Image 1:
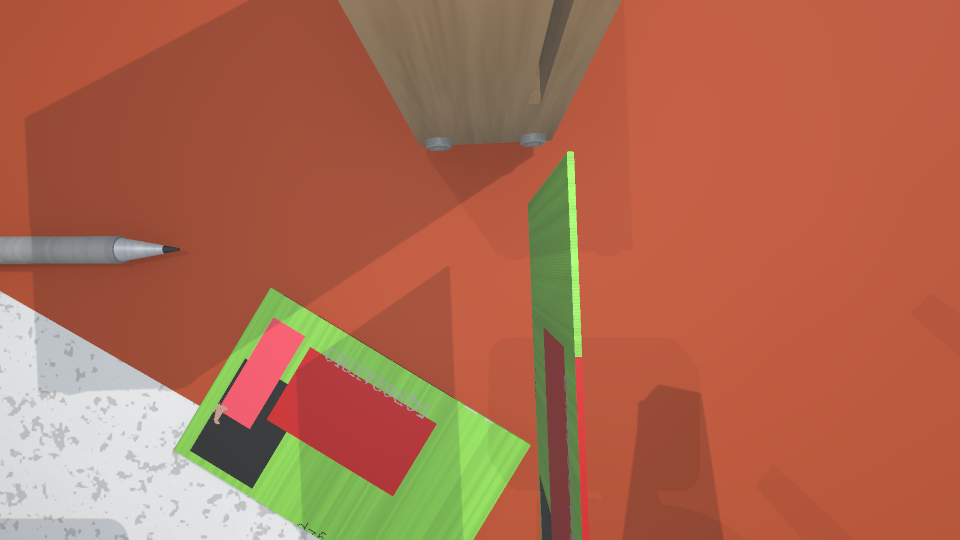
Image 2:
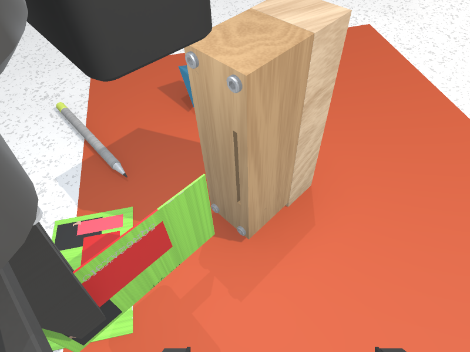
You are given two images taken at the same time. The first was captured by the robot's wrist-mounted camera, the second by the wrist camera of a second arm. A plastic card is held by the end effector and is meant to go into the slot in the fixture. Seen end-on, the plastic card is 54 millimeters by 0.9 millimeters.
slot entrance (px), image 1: (550, 47)
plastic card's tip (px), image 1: (543, 184)
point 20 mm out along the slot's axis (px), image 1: (555, 177)
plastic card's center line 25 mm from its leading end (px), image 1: (549, 326)
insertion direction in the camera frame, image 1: [-0.04, -1.00, -0.01]
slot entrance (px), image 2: (237, 172)
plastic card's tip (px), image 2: (210, 207)
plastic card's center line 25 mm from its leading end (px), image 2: (171, 239)
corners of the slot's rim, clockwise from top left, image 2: (232, 130), (237, 133), (240, 204), (237, 202)
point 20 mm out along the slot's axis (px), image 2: (207, 195)
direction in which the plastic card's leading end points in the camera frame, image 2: [0.71, -0.56, 0.42]
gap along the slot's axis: 1.93 cm
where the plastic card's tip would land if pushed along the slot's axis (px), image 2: (237, 185)
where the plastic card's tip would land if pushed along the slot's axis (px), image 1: (539, 75)

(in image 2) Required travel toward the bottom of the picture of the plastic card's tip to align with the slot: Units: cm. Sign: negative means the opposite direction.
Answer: -0.53

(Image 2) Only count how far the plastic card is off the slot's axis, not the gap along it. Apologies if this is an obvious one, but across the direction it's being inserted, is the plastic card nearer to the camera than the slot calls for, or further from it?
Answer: further

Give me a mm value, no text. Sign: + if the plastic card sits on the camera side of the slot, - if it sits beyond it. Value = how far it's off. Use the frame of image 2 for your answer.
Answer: -10.1

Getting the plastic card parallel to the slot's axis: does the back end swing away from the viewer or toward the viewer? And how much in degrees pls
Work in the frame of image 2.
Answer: 0.0 deg

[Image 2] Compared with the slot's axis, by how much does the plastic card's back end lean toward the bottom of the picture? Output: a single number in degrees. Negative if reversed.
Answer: 0.0

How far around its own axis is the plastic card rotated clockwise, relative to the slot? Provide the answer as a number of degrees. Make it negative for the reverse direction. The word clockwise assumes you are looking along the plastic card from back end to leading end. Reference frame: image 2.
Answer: 0.8

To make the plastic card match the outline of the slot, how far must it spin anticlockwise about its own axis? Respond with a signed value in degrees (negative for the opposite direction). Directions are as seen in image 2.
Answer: 0.8

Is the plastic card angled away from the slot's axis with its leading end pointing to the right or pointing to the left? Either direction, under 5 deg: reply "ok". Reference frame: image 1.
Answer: ok
